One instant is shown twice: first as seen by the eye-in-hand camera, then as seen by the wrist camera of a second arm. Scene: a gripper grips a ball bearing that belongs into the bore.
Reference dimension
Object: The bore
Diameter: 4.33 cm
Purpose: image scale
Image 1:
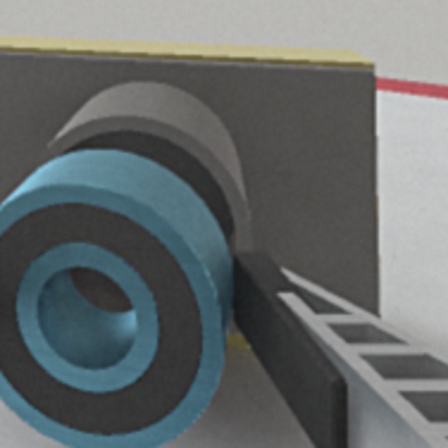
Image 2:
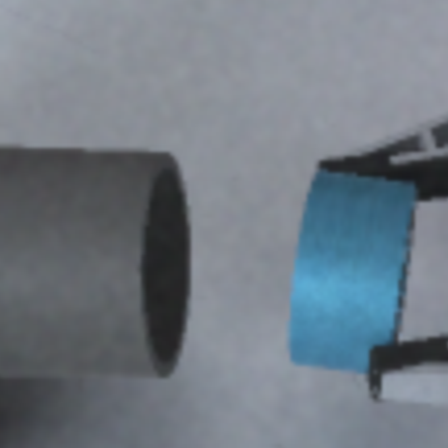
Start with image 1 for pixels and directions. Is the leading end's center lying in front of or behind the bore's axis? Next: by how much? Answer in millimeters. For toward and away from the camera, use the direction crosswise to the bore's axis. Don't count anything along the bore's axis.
In front, 2 mm

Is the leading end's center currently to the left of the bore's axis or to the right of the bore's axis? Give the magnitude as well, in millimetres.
Left, 2 mm

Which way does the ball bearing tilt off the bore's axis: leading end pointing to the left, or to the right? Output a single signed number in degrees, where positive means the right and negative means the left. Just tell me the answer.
+4

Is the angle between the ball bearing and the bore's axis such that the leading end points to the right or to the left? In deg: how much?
Right, 4 degrees

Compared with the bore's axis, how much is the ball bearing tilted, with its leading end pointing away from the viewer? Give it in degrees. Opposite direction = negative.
-5

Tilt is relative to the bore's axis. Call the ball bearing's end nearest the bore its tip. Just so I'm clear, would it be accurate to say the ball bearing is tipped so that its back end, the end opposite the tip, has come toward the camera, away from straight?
No
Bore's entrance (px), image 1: [131, 232]
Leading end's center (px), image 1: [111, 267]
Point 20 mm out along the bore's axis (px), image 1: [123, 262]
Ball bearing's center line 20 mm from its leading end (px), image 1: [87, 314]
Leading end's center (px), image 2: [306, 267]
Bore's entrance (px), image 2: [167, 265]
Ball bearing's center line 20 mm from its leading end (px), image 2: [398, 280]
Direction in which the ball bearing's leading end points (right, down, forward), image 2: [-0.99, -0.13, -0.05]
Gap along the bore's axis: 30 mm
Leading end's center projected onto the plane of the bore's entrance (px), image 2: [165, 264]
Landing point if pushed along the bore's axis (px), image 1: [125, 221]

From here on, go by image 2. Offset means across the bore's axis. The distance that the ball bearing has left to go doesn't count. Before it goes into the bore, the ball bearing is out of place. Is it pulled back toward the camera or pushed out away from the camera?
Pulled back

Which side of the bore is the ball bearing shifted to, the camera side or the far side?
The camera side, 2 mm.
